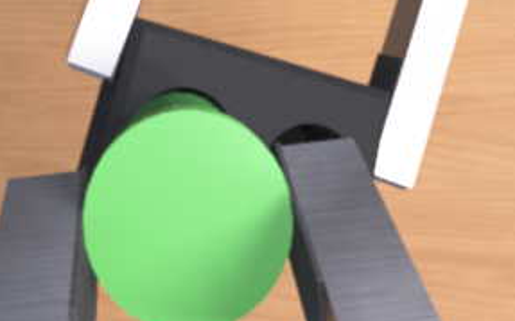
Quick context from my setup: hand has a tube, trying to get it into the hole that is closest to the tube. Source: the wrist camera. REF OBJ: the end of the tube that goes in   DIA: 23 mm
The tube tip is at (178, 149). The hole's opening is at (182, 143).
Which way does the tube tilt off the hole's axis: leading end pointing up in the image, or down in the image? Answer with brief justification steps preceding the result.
Leading end at (178, 149)
50 mm back along its center line: (184, 195)
If it were straight, that would be at (248, 179)
The difference has a component of 15.2 px down in the image
At about 7.06 px/mm, that's 15.2 / 7.06 = 2.2 mm
Its tail end leans asin(2.2 / 50) = 3° that way, so its leading end points up in the image
Answer: up
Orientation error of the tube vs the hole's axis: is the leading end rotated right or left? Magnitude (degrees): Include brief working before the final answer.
Leading end at (178, 149)
50 mm back along its center line: (184, 195)
If it were straight, that would be at (248, 179)
The difference has a component of 62.1 px left
At about 6.42 px/mm, that's 62.1 / 6.42 = 9.7 mm
Its tail end leans asin(9.7 / 50) = 11° that way, so its leading end points right
Answer: 11° right
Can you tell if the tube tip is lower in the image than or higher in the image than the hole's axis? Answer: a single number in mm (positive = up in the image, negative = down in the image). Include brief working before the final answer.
Leading end at (178, 149), hole at (182, 143)
Gap along the axis ≈ 11.9 mm
Pushed straight in, it lands at (166, 144)
Its miss has a component of 1.7 px down in the image
Scale that way ≈ 4.78 px/mm
Offset = 1.7 / 4.78 = 0.4 mm
Answer: -0.4
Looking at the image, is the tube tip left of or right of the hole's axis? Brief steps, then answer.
Leading end at (178, 149), hole at (182, 143)
Gap along the axis ≈ 11.9 mm
Pushed straight in, it lands at (166, 144)
Its miss has a component of 16.1 px left
Scale that way ≈ 4.44 px/mm
Offset = 16.1 / 4.44 = 3.6 mm
Answer: left
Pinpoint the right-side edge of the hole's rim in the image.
(234, 142)
